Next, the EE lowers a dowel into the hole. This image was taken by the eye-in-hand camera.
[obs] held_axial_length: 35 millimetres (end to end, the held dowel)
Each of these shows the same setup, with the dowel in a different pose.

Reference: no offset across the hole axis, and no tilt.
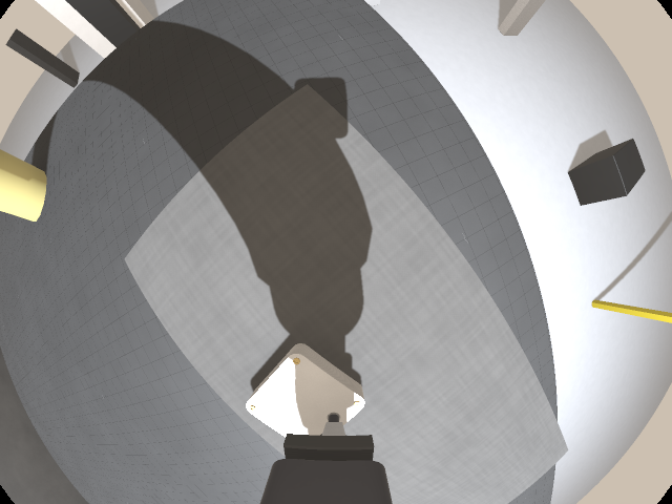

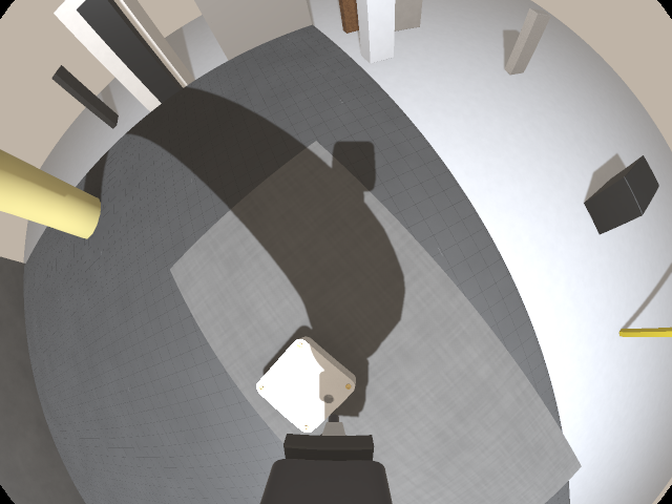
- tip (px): [333, 418]
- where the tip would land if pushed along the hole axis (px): [338, 402]

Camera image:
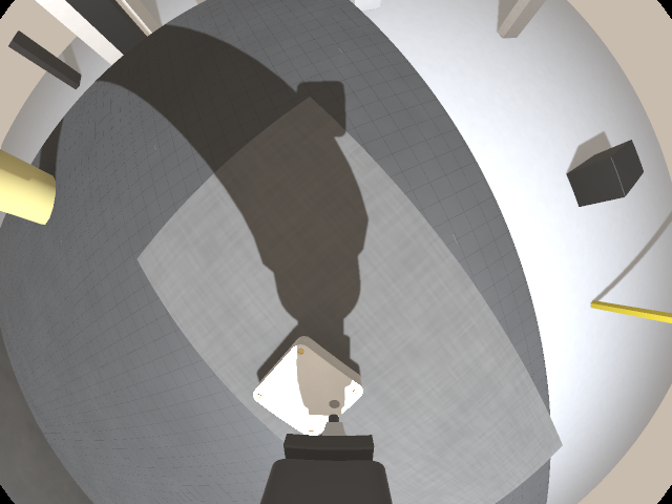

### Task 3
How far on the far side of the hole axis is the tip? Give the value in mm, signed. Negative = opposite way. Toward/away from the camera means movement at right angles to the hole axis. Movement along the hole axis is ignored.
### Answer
0.2
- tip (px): [333, 418]
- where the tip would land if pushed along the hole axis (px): [334, 405]
